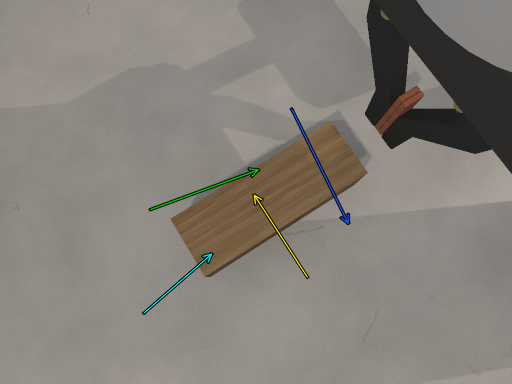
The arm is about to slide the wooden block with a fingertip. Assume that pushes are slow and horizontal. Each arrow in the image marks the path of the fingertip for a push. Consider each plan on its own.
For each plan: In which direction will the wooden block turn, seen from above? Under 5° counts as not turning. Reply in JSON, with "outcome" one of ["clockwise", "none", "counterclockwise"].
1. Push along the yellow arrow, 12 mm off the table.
{"outcome": "clockwise"}
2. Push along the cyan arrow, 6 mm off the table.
{"outcome": "none"}
